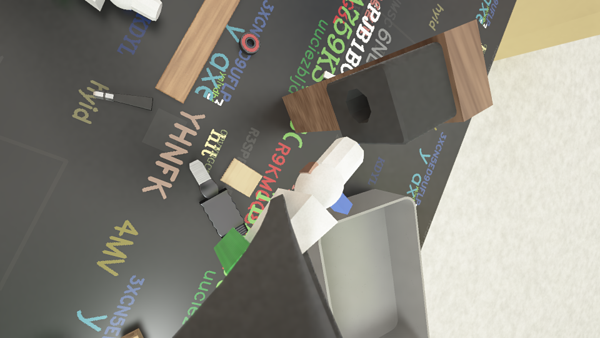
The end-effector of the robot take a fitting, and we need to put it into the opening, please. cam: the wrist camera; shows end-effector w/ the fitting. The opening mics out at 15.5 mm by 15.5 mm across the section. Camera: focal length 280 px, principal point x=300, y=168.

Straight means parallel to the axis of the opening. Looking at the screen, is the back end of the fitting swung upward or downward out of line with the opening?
downward
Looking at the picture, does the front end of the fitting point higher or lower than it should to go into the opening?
higher
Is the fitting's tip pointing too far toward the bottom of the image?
No
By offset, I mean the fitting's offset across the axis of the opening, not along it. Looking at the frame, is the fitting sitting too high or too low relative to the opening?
Too low
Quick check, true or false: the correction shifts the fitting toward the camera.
True
